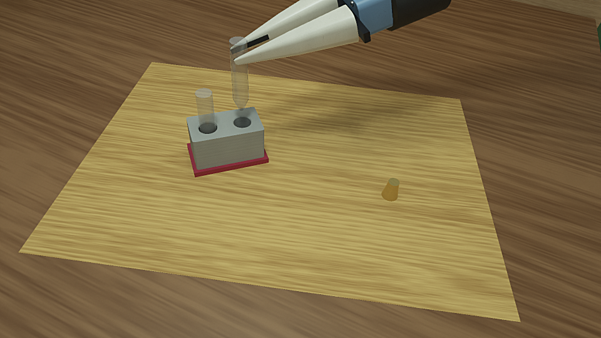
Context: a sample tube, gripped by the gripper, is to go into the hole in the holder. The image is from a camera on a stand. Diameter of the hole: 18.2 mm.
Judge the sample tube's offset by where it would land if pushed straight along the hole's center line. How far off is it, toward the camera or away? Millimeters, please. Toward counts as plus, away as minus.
-5.6 mm
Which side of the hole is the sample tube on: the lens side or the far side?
the far side
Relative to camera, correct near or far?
Near
